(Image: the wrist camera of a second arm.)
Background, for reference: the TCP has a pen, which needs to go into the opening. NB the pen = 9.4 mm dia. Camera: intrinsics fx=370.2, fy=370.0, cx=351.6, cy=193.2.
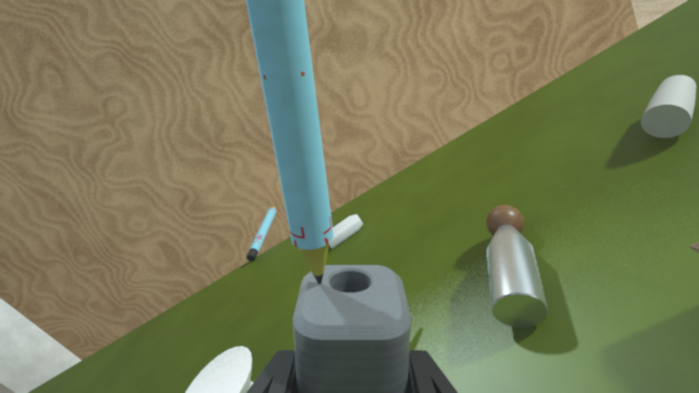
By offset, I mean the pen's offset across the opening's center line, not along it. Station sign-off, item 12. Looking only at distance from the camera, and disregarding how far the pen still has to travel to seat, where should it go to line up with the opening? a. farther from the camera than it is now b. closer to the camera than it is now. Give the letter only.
a
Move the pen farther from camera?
Yes
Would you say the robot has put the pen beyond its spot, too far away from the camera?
No
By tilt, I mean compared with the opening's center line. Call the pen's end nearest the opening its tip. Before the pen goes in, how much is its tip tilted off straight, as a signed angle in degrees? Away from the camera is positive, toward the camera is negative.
+9°
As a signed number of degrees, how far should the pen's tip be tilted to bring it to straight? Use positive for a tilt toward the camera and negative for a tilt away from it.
+9°
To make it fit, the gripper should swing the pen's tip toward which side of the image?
Left
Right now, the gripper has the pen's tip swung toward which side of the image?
Right
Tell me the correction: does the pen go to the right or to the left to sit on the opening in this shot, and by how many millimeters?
To the right, 7.4 millimeters
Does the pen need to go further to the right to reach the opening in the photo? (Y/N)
Y
